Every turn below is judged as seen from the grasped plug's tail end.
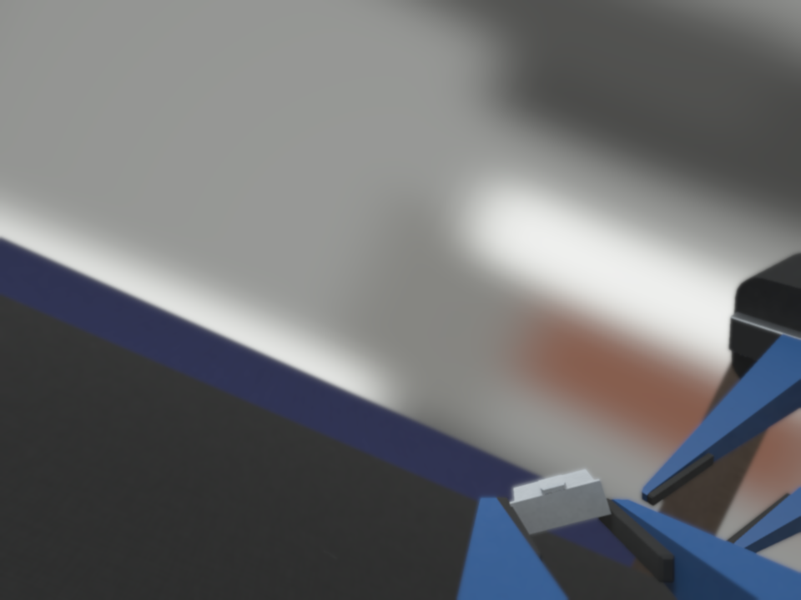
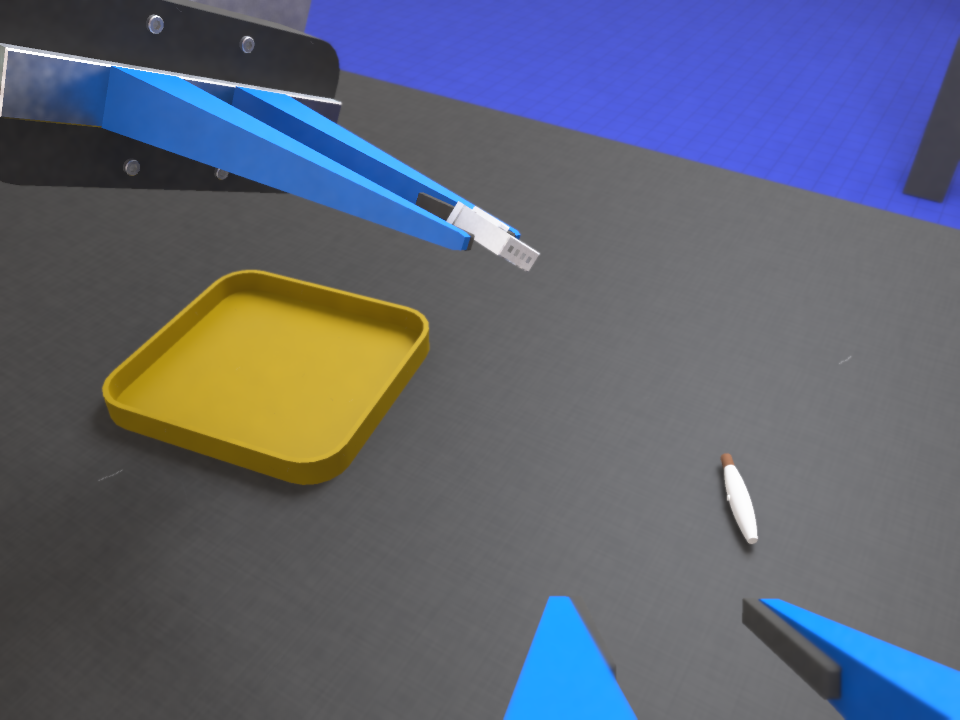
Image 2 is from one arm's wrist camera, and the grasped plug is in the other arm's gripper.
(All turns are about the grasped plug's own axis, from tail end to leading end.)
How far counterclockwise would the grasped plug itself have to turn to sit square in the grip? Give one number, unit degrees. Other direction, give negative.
-17
